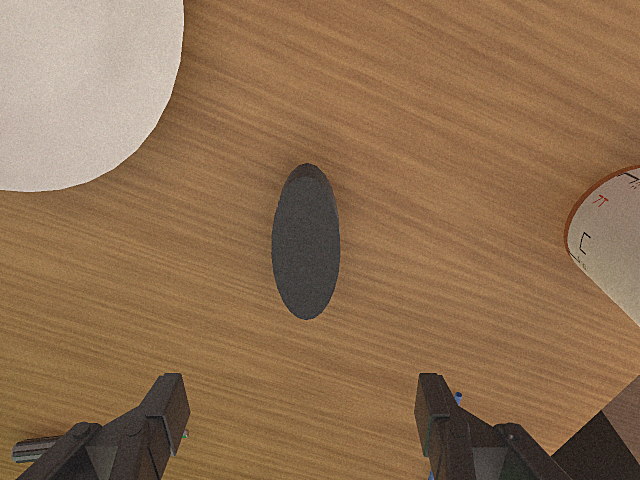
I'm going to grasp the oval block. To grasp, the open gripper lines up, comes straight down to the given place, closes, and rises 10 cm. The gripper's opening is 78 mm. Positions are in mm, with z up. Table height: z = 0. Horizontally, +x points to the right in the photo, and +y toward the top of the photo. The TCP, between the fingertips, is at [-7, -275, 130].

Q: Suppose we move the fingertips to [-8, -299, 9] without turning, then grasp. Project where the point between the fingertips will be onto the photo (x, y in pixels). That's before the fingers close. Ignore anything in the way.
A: [311, 265]

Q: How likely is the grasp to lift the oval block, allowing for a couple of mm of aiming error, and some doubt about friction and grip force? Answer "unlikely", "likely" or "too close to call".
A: likely

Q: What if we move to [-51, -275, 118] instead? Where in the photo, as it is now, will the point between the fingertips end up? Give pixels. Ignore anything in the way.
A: [183, 366]
